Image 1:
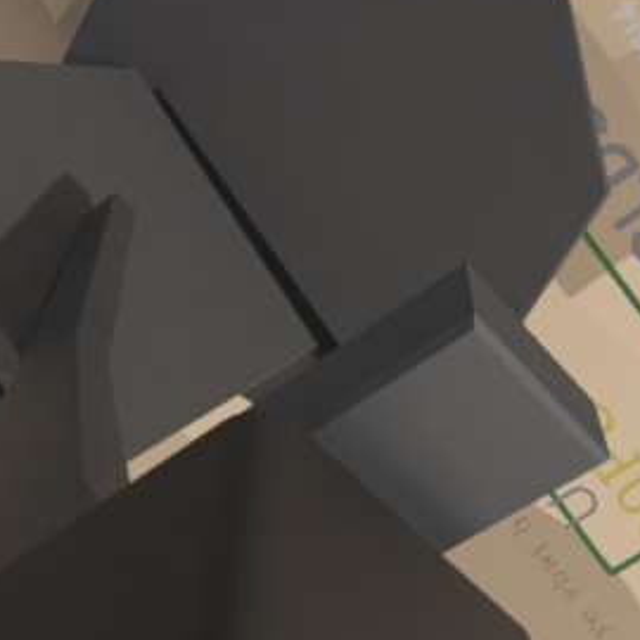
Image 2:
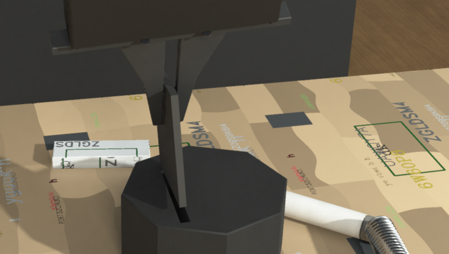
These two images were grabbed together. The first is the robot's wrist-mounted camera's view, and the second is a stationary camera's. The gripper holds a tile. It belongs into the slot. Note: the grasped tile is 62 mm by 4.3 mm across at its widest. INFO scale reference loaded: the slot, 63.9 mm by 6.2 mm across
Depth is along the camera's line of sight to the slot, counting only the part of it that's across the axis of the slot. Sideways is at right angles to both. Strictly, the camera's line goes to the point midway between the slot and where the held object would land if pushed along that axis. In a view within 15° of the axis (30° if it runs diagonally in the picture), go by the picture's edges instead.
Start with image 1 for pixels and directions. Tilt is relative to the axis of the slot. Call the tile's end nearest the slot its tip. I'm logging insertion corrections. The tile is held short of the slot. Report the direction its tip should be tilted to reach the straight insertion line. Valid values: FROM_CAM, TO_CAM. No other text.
FROM_CAM

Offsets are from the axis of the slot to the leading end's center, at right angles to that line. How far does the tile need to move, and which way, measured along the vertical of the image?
5.5 mm toward the bottom

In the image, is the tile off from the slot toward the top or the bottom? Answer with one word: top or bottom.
top

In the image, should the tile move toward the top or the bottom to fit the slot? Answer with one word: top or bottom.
bottom

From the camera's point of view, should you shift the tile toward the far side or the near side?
The near side

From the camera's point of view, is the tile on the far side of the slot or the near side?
The far side

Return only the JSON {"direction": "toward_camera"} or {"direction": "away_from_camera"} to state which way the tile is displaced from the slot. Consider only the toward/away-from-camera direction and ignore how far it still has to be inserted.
{"direction": "away_from_camera"}

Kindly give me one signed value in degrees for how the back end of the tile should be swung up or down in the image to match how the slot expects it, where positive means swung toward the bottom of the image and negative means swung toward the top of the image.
+4°

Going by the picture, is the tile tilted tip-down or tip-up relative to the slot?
tip-down

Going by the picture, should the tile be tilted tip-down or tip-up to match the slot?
tip-up
